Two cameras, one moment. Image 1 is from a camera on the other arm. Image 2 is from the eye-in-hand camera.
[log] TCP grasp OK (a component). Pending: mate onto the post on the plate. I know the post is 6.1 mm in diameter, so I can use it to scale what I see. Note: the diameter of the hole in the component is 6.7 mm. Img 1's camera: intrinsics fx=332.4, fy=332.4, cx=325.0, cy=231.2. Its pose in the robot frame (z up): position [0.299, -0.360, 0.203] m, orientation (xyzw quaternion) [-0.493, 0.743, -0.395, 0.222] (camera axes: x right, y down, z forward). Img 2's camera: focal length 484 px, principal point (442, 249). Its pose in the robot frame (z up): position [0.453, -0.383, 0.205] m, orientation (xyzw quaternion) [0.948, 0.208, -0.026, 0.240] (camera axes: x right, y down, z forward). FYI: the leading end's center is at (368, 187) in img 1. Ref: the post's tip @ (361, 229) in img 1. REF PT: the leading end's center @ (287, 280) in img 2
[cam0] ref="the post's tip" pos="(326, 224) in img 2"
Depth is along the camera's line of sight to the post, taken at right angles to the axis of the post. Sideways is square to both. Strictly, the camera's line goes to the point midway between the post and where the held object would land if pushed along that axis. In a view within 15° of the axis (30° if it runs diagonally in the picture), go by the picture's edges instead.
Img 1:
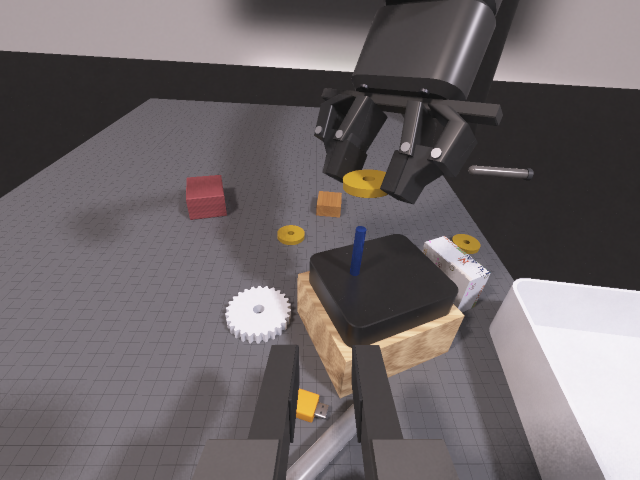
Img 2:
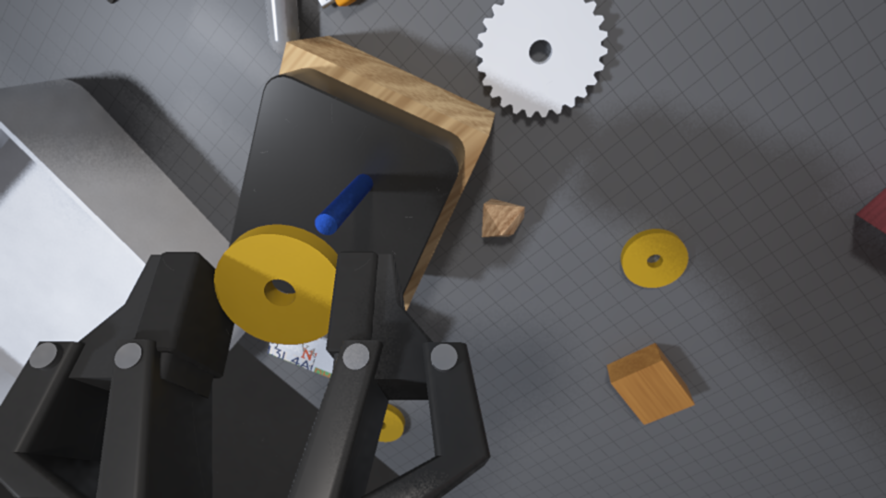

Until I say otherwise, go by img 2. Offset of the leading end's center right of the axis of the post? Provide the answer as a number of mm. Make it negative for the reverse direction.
1.9
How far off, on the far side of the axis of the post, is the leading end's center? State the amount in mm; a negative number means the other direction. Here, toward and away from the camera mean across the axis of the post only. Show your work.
Img 2: leading end at (287, 280), post at (326, 224)
Img 1: leading end at (368, 187), post at (361, 229)
Let g be the gap along the axis, d the offset away from img 2's camera, and s the offset to the right in img 2
s ≈ 1.9 mm
In img 2 it looks 14.7 mm out along the axis: 0.54 g + 0.84 d - 0.01 s = 14.7
In img 1 it looks 22.5 mm out along the axis: 0.82 g + 0.15 d + 0.55 s = 22.5
Solving: g = 26.0 mm, d = 0.8 mm
Answer: 0.8
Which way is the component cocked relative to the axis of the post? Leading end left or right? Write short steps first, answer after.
Leading end at (287, 280)
10 mm back along its center line: (271, 306)
If it were straight, that would be at (265, 305)
The difference has a component of 4.9 px right
At about 5.09 px/mm, that's 4.9 / 5.09 = 1.0 mm
Its tail end leans asin(1.0 / 10) = 6° that way, so its leading end points left
Answer: left
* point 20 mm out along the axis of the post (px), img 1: (365, 198)
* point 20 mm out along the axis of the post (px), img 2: (294, 259)
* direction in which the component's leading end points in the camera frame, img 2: [0.02, -0.45, 0.89]
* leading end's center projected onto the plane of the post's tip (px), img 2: (329, 232)
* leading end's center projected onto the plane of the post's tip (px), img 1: (362, 227)
